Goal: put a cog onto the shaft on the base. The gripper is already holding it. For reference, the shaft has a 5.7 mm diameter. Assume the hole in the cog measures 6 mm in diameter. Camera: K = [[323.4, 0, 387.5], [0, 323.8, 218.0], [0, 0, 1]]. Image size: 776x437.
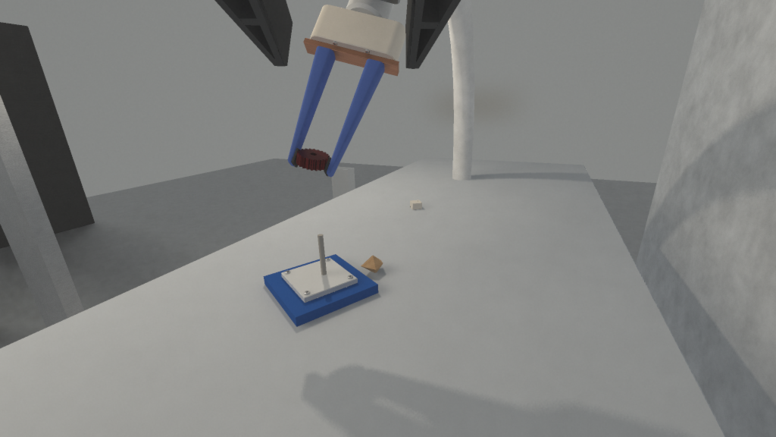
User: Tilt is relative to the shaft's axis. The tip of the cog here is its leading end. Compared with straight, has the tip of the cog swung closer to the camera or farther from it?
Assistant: farther
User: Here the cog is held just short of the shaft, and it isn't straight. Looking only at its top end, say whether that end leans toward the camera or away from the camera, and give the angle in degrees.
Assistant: Toward the camera, 13°
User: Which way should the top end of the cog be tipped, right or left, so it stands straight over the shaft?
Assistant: It should be tipped left.
